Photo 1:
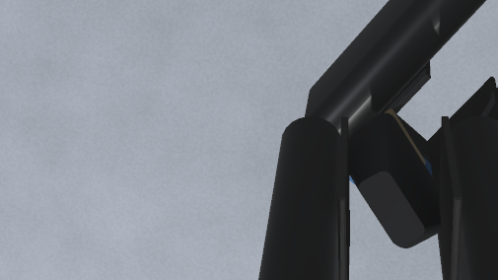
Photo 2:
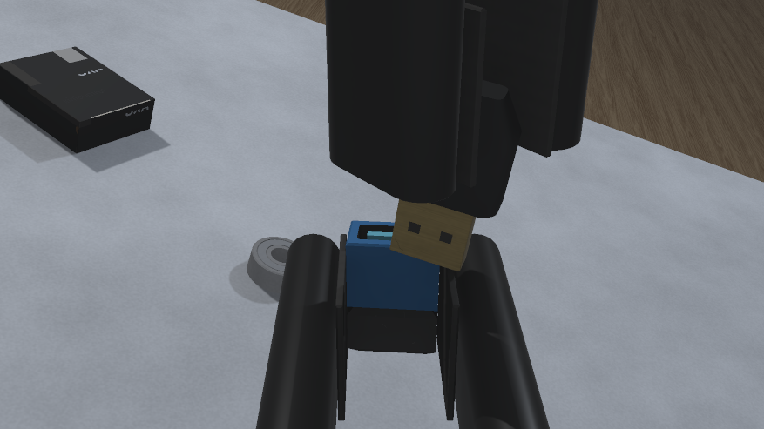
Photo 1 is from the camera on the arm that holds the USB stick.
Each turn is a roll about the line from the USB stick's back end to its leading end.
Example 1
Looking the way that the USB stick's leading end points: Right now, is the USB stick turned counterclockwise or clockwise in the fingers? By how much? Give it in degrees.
counterclockwise, 31 deg
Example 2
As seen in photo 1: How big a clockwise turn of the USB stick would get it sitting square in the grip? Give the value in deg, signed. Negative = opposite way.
+31
